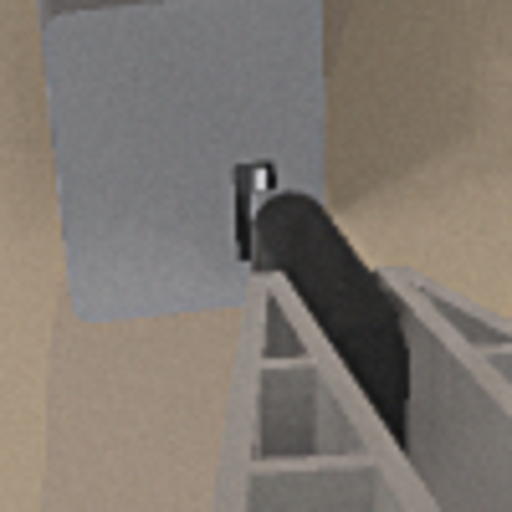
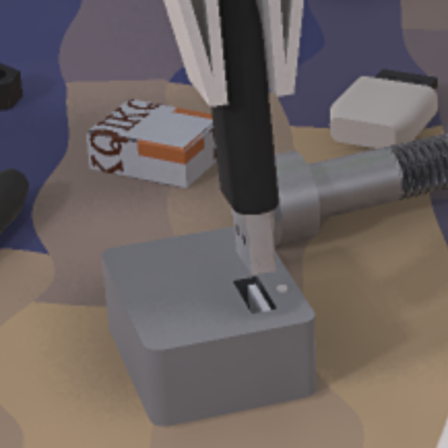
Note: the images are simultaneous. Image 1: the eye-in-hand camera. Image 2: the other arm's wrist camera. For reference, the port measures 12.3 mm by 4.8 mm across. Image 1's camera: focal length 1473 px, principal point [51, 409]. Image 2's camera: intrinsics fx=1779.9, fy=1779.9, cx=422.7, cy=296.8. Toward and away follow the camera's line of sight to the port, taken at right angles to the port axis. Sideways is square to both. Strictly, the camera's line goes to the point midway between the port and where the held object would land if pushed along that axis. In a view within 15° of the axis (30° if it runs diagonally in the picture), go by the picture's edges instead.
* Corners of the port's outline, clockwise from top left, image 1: [233, 164], [274, 160], [277, 256], [237, 261]
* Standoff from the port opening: 7 mm
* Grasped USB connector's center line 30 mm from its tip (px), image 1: [320, 329]
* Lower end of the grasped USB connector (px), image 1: [270, 240]
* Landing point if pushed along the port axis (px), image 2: [258, 295]
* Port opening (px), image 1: [255, 211]
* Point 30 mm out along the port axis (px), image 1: [307, 330]
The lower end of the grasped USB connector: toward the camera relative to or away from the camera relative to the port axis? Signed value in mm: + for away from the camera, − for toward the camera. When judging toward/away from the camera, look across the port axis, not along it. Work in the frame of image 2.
0
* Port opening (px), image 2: [254, 294]
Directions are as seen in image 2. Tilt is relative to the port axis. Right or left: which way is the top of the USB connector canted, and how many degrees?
Left, 3 degrees
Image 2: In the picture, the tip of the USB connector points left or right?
right
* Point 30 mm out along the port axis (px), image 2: [247, 143]
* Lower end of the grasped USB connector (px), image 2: [256, 262]
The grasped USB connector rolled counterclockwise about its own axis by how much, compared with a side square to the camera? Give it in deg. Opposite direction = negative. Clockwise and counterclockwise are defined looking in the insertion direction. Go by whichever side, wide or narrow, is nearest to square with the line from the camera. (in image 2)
11
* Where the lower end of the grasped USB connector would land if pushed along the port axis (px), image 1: [259, 216]
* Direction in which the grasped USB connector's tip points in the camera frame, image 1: [-0.02, -0.38, 0.92]
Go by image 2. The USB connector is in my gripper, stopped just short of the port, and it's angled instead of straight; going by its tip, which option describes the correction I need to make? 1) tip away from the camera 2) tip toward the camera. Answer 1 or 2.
1
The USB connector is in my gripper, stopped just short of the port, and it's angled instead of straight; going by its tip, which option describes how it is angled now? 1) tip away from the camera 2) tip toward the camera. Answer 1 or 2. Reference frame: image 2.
2
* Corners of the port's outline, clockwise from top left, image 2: [232, 280], [257, 276], [277, 308], [251, 313]
